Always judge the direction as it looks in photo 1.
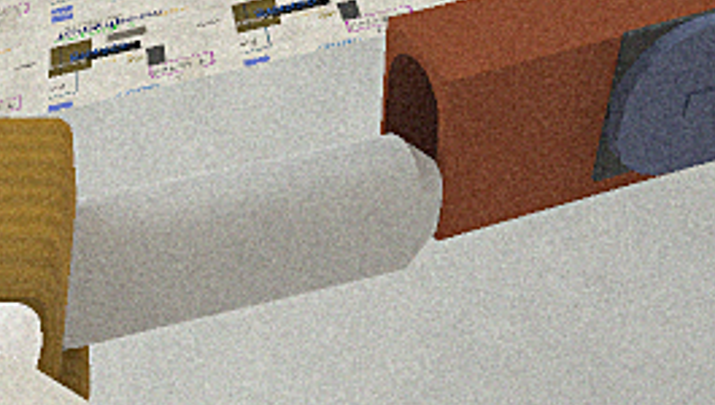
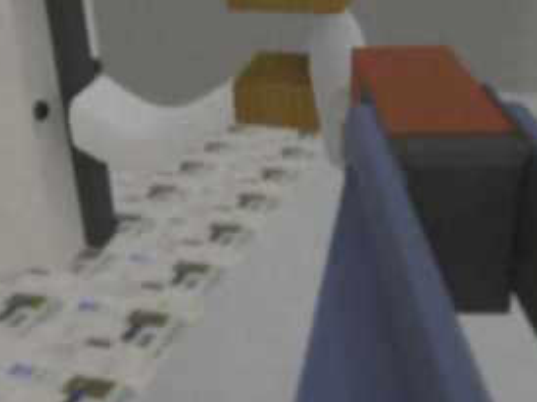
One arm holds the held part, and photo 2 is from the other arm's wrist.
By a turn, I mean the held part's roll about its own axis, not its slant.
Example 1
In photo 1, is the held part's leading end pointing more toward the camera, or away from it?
Away
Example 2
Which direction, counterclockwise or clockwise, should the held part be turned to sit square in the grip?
Clockwise
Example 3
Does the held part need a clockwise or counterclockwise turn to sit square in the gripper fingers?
Clockwise
